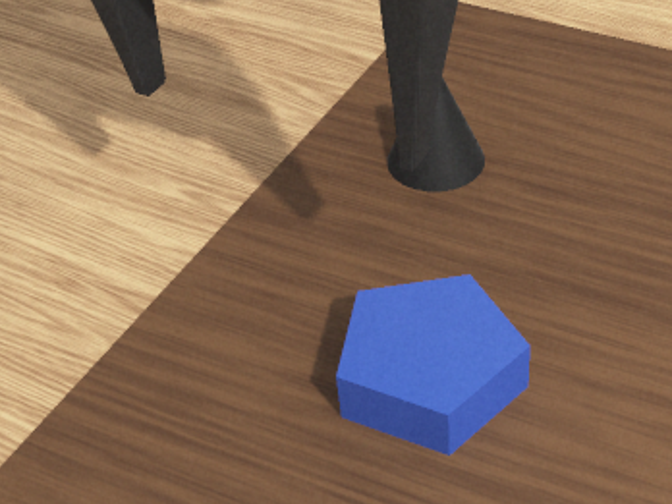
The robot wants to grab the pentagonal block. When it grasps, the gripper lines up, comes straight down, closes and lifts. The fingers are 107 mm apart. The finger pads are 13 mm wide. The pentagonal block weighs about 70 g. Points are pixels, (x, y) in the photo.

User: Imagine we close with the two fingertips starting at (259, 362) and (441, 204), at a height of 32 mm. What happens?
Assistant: The fingers miss it, and close on air.
